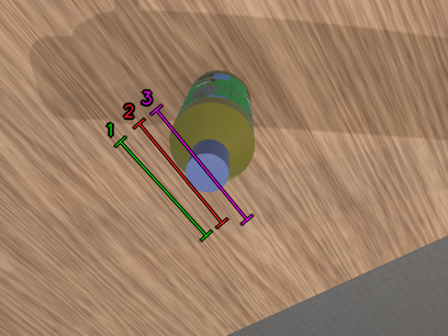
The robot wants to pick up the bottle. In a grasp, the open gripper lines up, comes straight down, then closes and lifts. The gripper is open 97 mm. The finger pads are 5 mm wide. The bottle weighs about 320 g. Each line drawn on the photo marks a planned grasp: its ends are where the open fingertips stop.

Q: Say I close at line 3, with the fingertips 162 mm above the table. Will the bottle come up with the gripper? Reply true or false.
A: true
